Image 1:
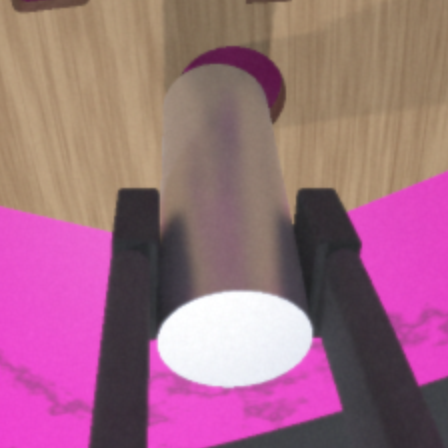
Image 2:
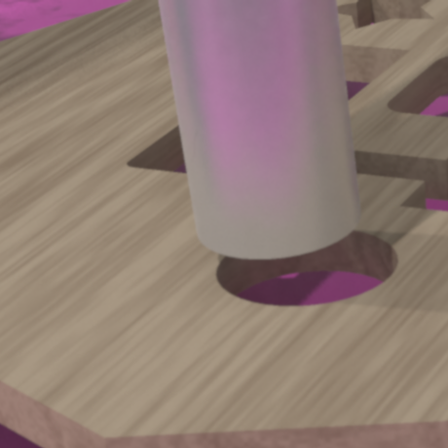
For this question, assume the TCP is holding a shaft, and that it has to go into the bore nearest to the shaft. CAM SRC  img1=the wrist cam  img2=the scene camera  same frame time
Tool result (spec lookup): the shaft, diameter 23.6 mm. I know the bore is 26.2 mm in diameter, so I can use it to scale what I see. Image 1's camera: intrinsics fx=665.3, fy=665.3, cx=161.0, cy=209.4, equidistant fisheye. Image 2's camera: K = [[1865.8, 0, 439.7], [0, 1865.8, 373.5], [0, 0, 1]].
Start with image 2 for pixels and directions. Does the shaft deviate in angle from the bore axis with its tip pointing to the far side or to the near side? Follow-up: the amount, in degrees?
Far side, 1°

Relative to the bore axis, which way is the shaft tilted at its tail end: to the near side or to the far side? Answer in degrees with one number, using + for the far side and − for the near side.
-1

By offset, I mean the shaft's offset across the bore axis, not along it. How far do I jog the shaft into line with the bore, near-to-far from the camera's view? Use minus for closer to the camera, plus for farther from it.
-2.3 mm

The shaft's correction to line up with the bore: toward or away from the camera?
Toward

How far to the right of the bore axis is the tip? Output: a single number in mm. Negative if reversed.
-3.4

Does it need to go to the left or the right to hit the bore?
right

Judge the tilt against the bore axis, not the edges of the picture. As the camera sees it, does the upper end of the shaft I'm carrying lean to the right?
No

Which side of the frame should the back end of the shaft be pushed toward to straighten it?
Right
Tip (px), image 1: (215, 109)
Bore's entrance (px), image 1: (230, 96)
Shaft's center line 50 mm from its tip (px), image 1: (229, 270)
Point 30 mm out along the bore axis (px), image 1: (243, 171)
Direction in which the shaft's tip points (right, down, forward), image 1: [0.01, -0.66, 0.76]
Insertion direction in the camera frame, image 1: [0.00, -0.63, 0.78]
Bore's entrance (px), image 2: (307, 265)
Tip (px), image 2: (279, 221)
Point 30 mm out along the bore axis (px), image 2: (287, 65)
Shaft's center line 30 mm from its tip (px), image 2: (250, 20)
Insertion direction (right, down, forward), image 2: [0.05, 0.88, 0.48]
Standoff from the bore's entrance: 6.2 mm
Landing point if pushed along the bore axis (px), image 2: (283, 260)
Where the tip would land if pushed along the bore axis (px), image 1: (213, 96)
